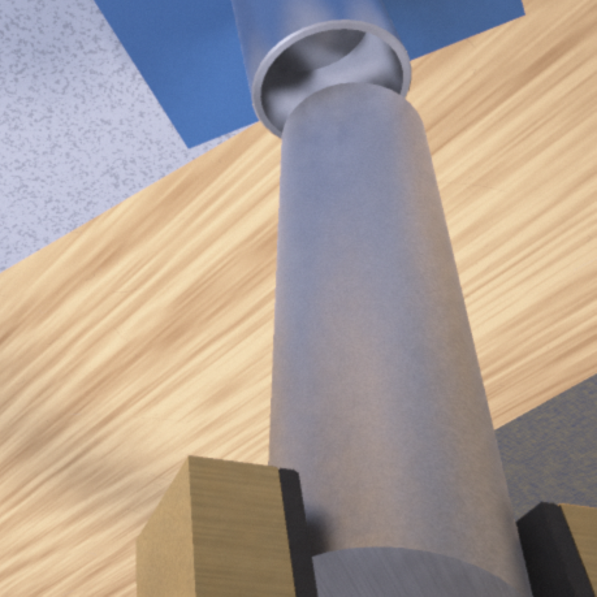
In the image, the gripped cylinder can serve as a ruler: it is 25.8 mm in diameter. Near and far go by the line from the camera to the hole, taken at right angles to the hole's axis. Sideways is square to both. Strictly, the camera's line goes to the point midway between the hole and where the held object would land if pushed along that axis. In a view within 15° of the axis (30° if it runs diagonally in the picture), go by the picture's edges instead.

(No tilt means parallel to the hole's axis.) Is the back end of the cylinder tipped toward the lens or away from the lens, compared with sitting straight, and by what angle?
Toward the lens, 10°
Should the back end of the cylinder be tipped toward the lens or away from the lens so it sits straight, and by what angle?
Away from the lens, 10°
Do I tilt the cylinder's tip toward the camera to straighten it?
Yes.
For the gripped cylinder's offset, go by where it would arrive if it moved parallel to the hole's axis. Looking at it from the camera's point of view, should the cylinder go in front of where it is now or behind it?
front
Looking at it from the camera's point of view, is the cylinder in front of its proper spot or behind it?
behind
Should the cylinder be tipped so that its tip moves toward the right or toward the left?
Its tip should move toward the left.
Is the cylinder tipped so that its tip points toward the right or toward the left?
Its tip points toward the right.
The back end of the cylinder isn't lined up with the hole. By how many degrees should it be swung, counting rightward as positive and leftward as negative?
+7°
